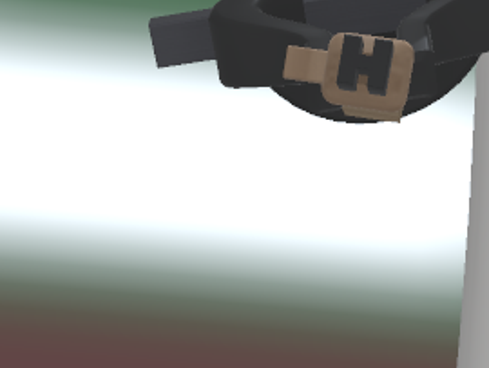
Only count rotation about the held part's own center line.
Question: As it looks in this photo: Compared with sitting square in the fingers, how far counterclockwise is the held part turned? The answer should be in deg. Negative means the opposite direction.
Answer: -17

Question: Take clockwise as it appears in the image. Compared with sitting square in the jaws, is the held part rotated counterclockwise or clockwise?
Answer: clockwise
